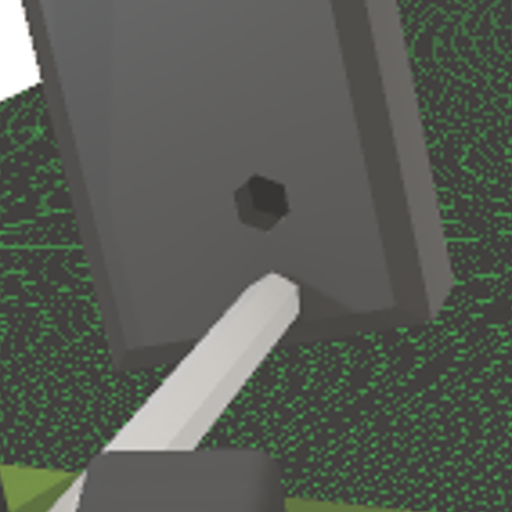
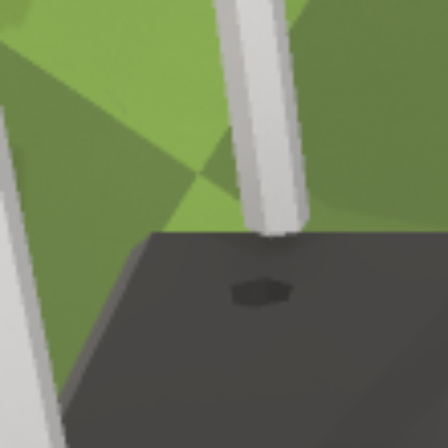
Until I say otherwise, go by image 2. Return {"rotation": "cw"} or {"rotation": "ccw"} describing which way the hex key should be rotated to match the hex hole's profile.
{"rotation": "ccw"}
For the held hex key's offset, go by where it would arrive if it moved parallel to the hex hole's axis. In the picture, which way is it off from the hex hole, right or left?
right
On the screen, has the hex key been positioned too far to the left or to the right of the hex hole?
It has been positioned too far to the right.
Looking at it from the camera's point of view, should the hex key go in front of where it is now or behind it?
front
